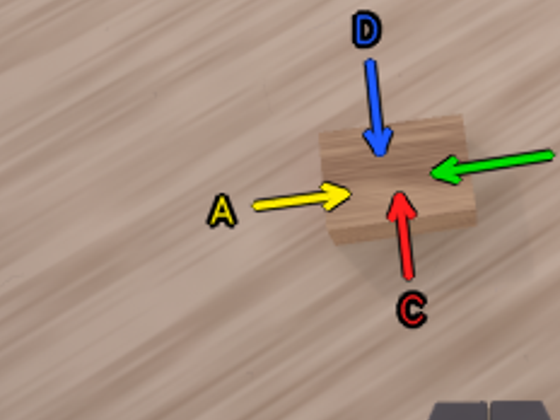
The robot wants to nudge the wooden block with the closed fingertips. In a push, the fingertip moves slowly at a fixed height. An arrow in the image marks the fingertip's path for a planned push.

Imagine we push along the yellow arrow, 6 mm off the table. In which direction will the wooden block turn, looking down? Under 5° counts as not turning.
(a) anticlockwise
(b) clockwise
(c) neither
c
